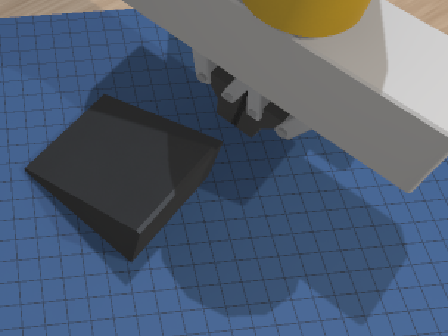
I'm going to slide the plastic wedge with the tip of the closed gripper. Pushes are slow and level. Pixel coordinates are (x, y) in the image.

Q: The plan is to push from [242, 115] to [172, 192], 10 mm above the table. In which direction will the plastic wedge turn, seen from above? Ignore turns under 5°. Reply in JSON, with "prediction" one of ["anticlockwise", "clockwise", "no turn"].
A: {"prediction": "clockwise"}
